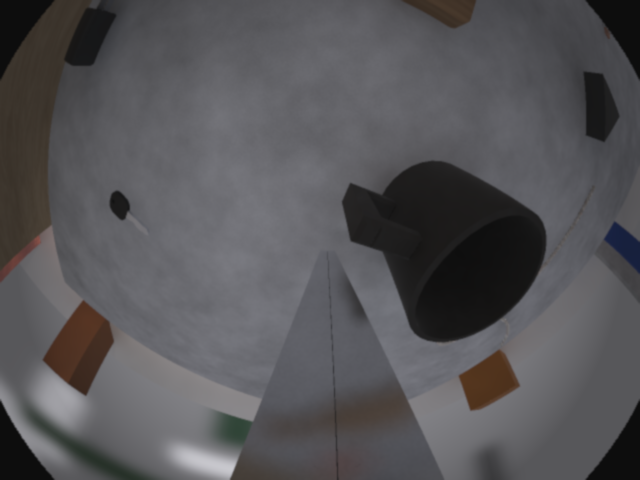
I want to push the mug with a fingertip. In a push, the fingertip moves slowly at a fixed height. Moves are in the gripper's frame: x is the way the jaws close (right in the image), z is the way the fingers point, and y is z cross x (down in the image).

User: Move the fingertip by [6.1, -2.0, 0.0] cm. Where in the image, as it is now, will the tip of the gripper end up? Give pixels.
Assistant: [455, 219]

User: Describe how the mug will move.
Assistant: It slides, and turns clockwise by about 30° (seen from above).

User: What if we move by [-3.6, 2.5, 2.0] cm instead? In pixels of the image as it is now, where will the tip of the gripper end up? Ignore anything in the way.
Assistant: [267, 270]

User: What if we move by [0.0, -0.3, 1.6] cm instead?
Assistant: [326, 233]

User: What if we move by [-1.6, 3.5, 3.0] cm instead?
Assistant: [300, 273]

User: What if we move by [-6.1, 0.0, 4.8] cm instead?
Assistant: [236, 214]
